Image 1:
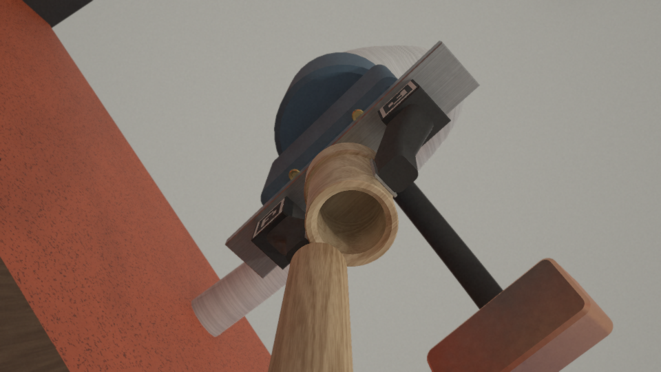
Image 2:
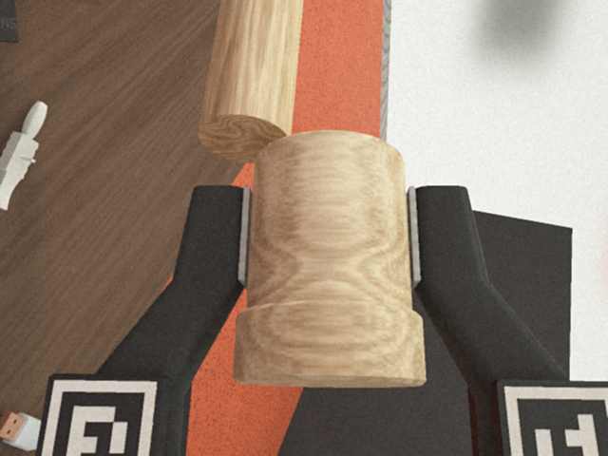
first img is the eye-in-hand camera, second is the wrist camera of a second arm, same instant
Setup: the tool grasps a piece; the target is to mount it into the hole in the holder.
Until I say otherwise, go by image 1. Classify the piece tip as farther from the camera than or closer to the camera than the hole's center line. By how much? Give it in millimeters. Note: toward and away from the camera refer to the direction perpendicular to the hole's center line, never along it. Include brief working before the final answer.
Image 1: leading end at (318, 269), hole at (351, 224)
Image 2: leading end at (244, 140), hole at (328, 166)
Let g be the gap along the axis, d the offset away from image 1's camera, and s the offset to the right in image 1
s ≈ -9.8 mm
In image 1 it looks 11.8 mm out along the axis: 0.39 g + 0.92 d + 0.07 s = 11.8
In image 2 it looks 4.6 mm out along the axis: 0.9 g + 0.32 d + 0.29 s = 4.6
Solving: g = 4.1 mm, d = 11.9 mm
Final answer: Farther, 11.9 mm
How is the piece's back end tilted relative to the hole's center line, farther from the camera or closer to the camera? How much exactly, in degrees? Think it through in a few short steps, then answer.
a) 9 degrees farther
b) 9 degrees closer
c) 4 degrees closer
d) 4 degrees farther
Leading end at (318, 269)
30 mm back along its center line: (314, 320)
If it were straight, that would be at (315, 329)
The difference has a component of 8.6 px closer to the camera
At about 3.7 px/mm, that's 8.6 / 3.7 = 2.3 mm
Its back end leans asin(2.3 / 30) = 4° that way, so its leading end points farther from the camera
Final answer: c
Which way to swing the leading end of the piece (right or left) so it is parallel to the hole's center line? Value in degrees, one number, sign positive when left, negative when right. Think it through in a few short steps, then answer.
Leading end at (318, 269)
30 mm back along its center line: (314, 320)
If it were straight, that would be at (315, 329)
The difference has a component of 0.8 px left
At about 4.27 px/mm, that's 0.8 / 4.27 = 0.2 mm
Its back end leans asin(0.2 / 30) = 0° that way
Final answer: 0
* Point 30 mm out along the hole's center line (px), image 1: (356, 274)
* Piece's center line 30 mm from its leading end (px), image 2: (261, 14)
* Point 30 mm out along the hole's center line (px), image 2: (329, 30)
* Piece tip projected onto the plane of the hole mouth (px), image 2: (243, 161)
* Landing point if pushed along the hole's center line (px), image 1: (318, 263)
